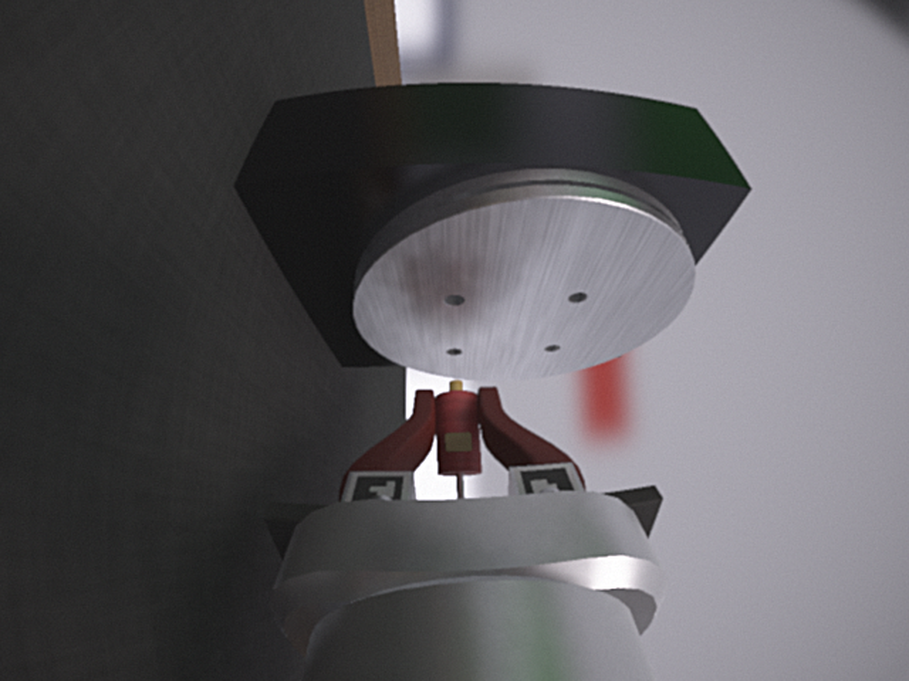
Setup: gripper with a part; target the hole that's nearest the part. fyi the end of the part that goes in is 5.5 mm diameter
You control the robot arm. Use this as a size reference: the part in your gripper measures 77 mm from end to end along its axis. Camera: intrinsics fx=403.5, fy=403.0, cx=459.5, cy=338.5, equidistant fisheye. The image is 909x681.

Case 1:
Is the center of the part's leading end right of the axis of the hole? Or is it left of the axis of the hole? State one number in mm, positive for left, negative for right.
0
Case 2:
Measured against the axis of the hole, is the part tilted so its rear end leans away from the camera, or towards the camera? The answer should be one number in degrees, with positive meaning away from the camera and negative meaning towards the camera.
0.0
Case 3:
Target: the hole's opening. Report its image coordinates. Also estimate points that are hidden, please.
(454, 352)
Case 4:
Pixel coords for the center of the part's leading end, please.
(455, 382)
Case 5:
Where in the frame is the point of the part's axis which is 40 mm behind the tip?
(460, 487)
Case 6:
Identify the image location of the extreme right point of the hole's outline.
(462, 351)
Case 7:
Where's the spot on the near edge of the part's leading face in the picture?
(455, 379)
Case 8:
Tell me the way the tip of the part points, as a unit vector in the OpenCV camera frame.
[-0.04, -0.90, 0.44]
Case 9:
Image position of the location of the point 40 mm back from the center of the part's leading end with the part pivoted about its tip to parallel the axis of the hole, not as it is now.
(460, 487)
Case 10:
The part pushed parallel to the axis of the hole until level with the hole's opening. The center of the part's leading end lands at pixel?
(454, 354)
